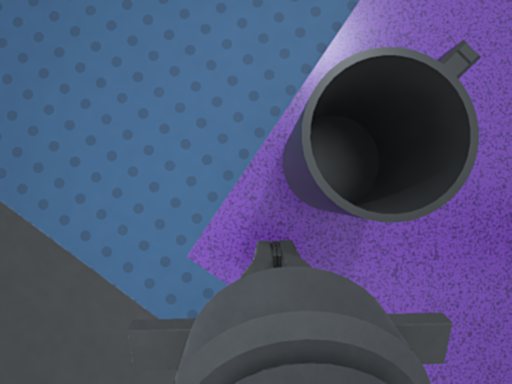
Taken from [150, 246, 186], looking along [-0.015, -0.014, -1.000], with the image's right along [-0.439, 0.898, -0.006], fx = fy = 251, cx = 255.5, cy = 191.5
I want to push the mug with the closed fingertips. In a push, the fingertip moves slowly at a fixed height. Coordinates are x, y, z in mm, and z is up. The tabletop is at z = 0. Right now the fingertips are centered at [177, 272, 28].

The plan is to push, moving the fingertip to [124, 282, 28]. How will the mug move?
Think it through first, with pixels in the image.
The push goes from [274, 254] to [326, 184].
In the image, it goes mostly up.
The center of mass is at [356, 146]. Projected to the push's height, it's at [351, 148].
The push's line passes through the center of mass.
Pushing up, through the center of mass, slides it with almost no turn.
Answer: It slides along with almost no turn.

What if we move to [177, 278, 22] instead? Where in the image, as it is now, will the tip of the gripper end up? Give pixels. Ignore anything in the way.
[282, 255]

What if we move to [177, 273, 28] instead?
[276, 254]

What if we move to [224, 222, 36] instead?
[166, 290]

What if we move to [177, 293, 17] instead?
[301, 264]

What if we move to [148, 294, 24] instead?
[324, 226]

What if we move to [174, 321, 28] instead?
[347, 284]
